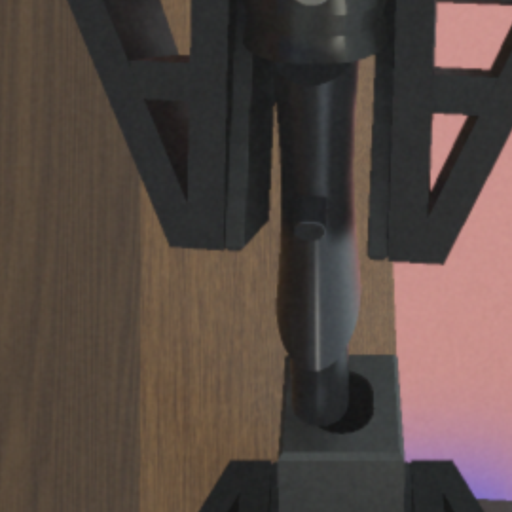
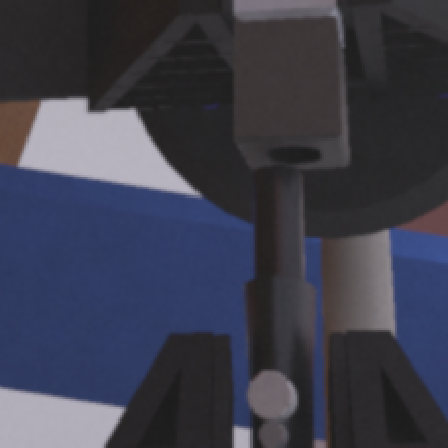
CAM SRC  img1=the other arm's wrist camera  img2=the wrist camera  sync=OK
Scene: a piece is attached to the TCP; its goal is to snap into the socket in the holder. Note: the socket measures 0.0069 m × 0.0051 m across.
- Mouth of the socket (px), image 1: [341, 400]
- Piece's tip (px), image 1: [320, 397]
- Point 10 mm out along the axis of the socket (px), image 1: [341, 303]
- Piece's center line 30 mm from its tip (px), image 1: [316, 72]
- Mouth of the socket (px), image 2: [294, 155]
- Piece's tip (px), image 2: [277, 172]
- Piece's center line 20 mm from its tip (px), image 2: [281, 401]
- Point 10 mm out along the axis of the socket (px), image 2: [297, 264]
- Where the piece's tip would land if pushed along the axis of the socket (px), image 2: [277, 158]
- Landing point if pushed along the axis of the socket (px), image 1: [320, 410]

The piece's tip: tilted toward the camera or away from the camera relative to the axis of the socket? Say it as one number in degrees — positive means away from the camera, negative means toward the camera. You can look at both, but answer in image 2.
0

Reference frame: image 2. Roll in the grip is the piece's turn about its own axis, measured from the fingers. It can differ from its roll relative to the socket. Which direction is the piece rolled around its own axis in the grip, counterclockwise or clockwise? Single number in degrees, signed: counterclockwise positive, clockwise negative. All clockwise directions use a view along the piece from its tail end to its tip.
5

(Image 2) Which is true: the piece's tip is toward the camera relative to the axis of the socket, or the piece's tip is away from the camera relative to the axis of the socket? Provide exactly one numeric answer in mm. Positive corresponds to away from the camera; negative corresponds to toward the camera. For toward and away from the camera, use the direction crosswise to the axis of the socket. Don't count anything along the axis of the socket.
1.2

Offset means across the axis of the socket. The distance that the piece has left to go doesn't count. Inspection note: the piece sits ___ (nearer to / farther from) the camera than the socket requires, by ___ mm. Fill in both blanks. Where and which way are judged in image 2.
Farther from, 1.2 mm

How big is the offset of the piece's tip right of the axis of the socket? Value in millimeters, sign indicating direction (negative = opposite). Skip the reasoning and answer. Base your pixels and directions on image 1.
-1.8
